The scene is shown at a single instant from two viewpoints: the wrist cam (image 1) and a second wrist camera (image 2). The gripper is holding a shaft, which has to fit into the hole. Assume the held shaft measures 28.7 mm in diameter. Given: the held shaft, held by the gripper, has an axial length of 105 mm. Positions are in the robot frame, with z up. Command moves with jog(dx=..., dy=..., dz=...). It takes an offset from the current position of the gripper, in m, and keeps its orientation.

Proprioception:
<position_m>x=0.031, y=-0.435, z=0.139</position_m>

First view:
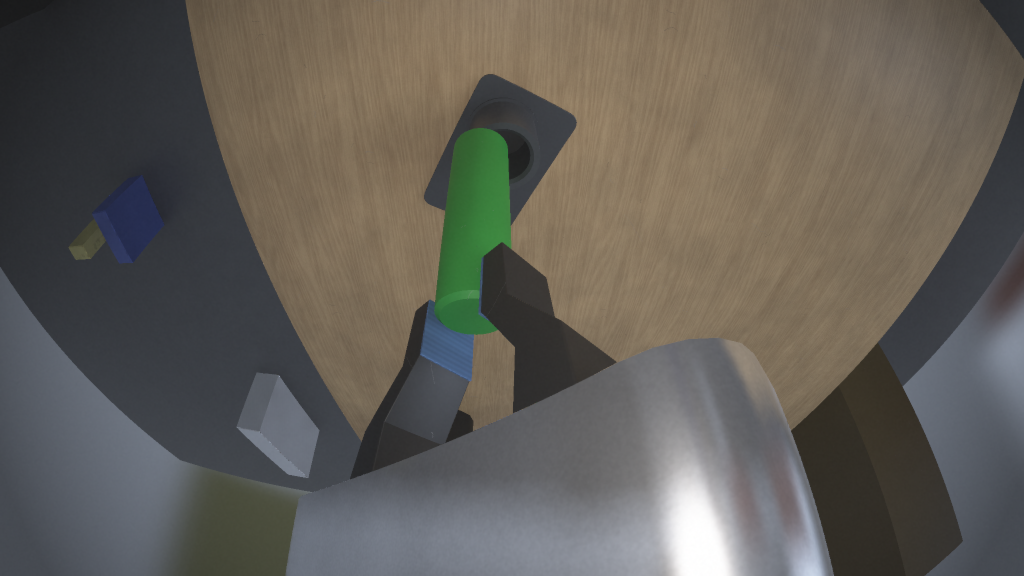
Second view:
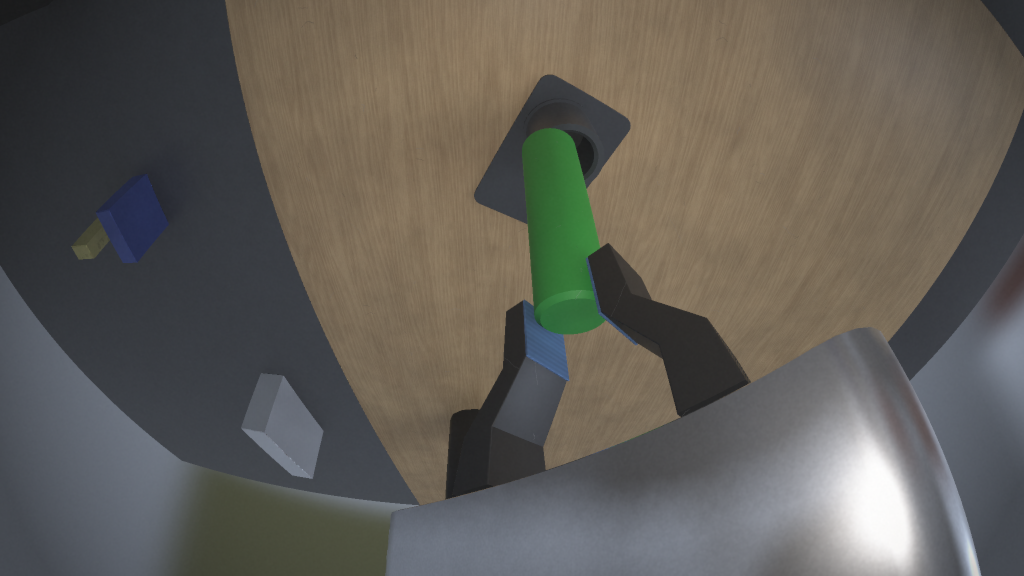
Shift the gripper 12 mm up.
jog(dx=0.000, dy=0.000, dz=0.012)
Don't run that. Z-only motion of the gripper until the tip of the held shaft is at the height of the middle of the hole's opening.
jog(dx=0.000, dy=0.000, dz=-0.004)
